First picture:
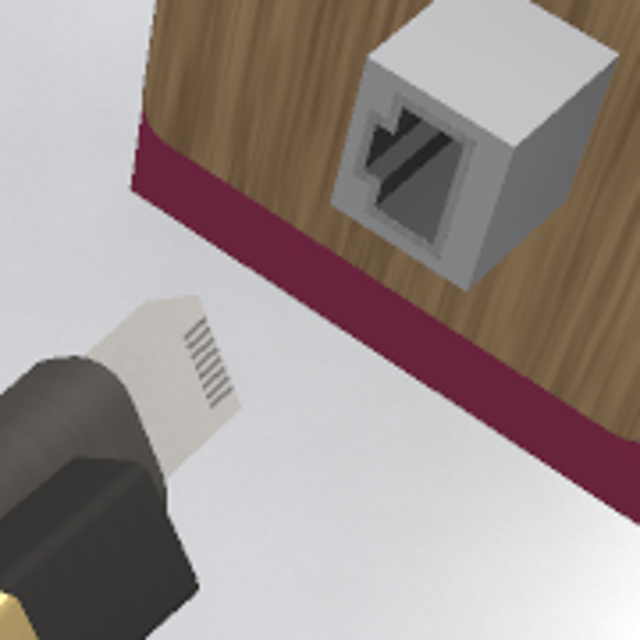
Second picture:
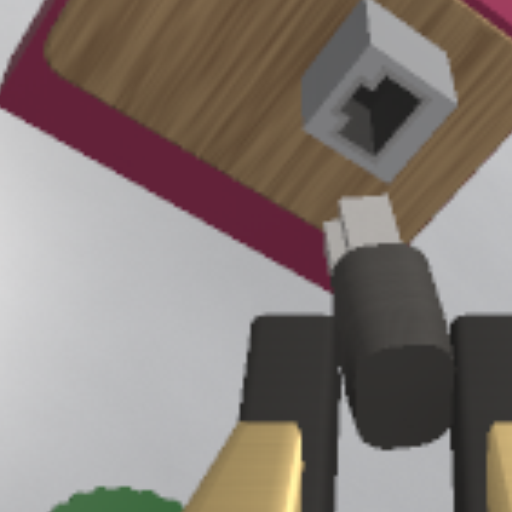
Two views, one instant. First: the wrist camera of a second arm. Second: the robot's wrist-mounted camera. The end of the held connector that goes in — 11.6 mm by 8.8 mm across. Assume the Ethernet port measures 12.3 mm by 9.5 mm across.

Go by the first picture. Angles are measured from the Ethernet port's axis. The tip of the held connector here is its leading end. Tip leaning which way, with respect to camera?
Away from the camera.

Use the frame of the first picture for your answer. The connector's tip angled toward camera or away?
away
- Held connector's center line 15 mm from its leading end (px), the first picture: [100, 439]

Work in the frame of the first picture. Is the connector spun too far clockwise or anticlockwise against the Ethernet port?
anticlockwise

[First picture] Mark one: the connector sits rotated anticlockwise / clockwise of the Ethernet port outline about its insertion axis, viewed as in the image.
anticlockwise
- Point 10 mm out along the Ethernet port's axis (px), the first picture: [356, 231]
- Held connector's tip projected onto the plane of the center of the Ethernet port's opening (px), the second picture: [354, 121]
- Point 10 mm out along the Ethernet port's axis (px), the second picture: [384, 150]
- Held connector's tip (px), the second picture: [364, 232]
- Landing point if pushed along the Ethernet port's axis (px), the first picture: [387, 186]
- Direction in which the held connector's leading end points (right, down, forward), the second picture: [-0.16, -0.66, 0.73]
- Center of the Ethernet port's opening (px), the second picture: [380, 117]
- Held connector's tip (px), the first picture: [195, 353]

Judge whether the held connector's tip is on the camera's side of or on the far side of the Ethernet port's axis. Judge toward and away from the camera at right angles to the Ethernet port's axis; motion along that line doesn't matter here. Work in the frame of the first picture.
Far side

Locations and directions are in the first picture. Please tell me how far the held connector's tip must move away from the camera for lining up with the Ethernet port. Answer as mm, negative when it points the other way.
-4
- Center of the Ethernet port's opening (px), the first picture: [418, 177]
